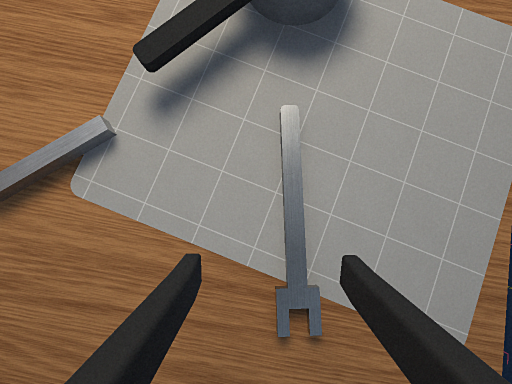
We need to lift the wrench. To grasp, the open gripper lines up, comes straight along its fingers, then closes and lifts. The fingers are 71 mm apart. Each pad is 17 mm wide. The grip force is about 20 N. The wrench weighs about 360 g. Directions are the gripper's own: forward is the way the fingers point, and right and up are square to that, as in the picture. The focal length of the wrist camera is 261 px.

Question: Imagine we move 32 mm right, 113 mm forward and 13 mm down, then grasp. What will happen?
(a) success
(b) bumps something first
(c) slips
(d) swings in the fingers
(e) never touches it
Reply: a

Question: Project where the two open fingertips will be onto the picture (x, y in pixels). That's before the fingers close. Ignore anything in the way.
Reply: (259, 219) and (334, 220)

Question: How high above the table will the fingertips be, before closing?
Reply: 9 mm
